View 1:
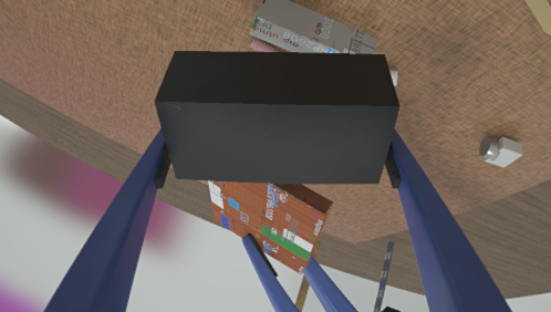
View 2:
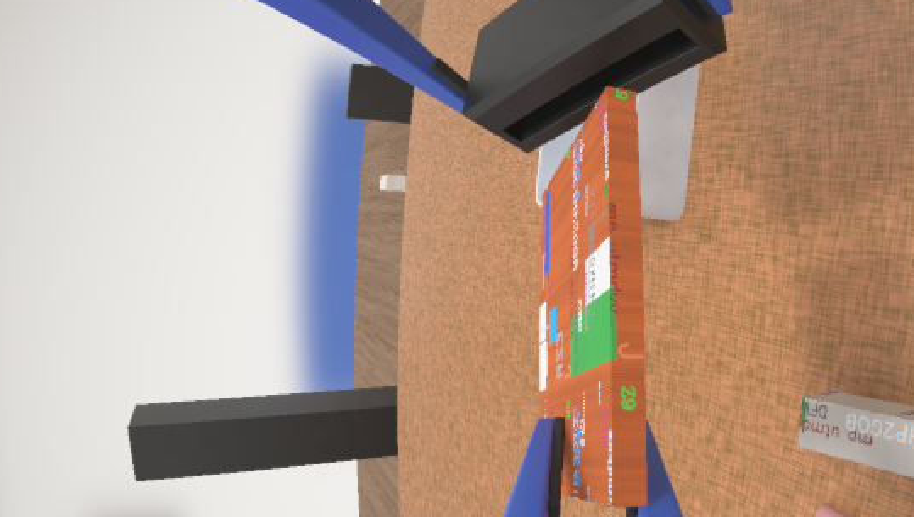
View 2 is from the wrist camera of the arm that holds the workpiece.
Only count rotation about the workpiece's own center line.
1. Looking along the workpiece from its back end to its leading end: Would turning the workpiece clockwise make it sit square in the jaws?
no

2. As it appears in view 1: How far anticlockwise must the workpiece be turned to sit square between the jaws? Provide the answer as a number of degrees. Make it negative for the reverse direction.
-17

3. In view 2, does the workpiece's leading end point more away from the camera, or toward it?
away
